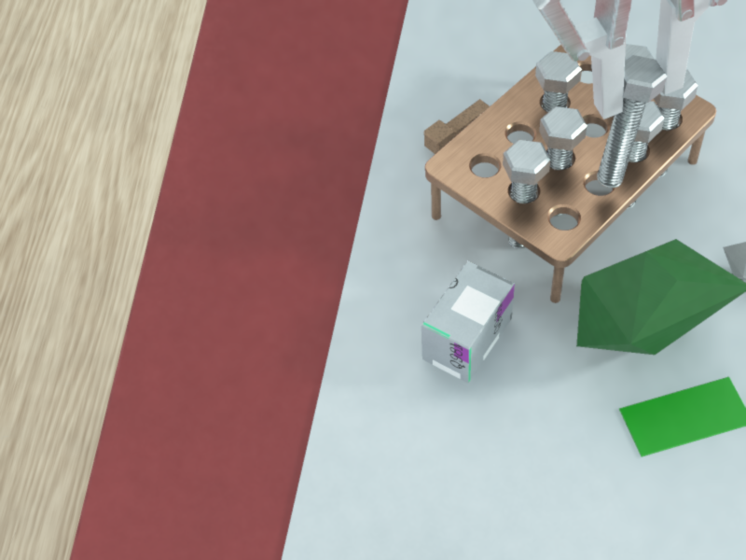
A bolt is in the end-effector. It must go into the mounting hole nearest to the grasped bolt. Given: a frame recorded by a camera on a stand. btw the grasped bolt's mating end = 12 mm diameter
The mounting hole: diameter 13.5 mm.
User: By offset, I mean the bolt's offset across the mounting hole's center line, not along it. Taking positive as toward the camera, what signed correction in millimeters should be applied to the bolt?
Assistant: -5.7 mm
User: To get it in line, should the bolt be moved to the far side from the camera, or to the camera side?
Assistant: To the far side from the camera, 5.7 mm.
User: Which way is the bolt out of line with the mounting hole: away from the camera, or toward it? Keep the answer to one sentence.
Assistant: It is out of line toward the camera.
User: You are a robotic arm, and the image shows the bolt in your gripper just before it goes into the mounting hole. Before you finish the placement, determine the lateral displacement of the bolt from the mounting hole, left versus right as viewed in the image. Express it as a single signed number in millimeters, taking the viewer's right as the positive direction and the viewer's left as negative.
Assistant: +4.0 mm
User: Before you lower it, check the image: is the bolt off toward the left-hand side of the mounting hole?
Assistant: No
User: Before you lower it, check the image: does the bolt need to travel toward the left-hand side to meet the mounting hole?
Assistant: Yes
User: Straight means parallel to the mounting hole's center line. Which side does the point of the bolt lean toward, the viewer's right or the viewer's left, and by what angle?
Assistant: The viewer's left, 5°
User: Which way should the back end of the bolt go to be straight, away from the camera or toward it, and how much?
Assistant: Toward the camera, 7 degrees.
